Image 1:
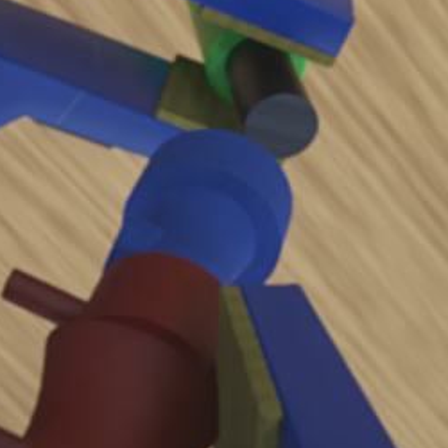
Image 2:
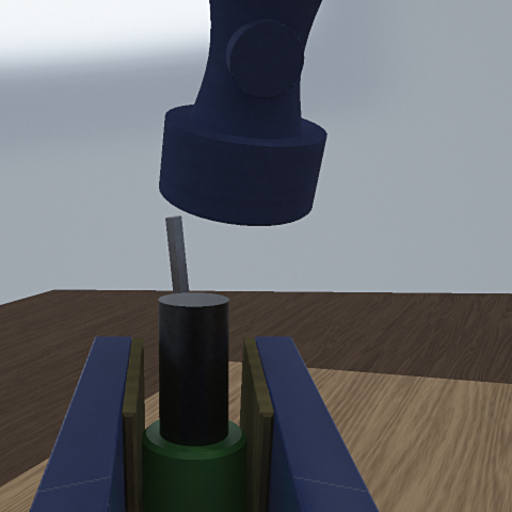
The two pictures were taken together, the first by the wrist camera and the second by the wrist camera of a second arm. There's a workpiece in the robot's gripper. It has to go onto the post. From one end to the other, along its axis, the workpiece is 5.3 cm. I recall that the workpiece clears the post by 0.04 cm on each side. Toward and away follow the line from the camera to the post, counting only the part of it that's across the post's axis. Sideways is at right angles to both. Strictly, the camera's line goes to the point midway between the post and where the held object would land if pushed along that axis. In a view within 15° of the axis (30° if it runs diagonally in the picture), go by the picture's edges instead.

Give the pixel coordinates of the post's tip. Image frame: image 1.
(281, 127)

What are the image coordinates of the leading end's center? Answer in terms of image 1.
(216, 195)

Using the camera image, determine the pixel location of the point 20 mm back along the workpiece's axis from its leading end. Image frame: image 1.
(170, 302)

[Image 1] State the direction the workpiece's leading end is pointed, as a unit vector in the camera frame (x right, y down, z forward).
[0.34, -0.45, 0.82]

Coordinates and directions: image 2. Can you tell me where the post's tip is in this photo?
(193, 299)

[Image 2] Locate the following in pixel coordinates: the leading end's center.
(234, 196)

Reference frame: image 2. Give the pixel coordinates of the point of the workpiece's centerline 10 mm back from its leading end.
(248, 104)

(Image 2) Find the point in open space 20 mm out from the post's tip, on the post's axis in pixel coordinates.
(193, 137)

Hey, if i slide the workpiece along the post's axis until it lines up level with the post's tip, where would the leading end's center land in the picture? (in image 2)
(234, 314)

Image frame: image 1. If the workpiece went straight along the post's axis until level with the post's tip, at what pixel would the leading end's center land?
(202, 137)

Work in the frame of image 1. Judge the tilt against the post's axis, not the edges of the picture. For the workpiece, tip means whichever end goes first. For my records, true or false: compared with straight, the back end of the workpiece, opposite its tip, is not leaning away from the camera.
True

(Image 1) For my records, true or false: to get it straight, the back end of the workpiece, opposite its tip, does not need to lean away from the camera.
False

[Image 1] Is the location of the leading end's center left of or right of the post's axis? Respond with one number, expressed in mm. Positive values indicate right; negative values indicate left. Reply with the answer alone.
-9.4

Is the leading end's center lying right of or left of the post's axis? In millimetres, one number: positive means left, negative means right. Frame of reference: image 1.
9.4

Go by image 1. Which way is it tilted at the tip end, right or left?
right

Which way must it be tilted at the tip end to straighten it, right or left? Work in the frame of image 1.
left
